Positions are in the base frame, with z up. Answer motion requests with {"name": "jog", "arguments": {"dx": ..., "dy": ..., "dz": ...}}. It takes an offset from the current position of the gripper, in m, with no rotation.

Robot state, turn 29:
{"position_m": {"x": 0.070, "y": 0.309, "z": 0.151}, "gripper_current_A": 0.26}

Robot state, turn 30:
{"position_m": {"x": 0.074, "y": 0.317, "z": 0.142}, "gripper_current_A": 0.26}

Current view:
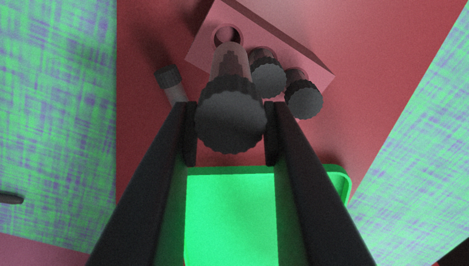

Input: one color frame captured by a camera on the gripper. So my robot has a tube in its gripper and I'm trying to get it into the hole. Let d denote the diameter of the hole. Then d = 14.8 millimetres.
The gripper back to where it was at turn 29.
{"name": "jog", "arguments": {"dx": -0.004, "dy": -0.008, "dz": 0.009}}
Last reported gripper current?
0.26 A
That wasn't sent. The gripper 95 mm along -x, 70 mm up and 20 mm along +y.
{"name": "jog", "arguments": {"dx": -0.095, "dy": 0.020, "dz": 0.070}}
